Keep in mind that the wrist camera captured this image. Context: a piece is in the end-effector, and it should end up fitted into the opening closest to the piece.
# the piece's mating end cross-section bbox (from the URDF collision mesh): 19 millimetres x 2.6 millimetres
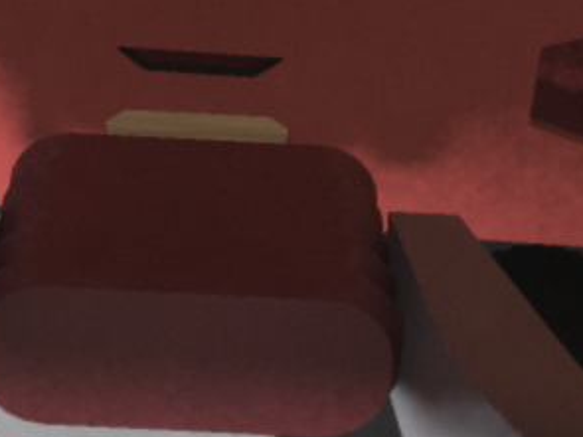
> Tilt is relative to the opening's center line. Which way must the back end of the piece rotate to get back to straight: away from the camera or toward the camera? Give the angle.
Away from the camera, 3°
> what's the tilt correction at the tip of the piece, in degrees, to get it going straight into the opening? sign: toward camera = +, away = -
+3°
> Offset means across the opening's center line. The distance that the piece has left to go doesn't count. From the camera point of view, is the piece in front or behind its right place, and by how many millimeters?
Behind, 2 mm
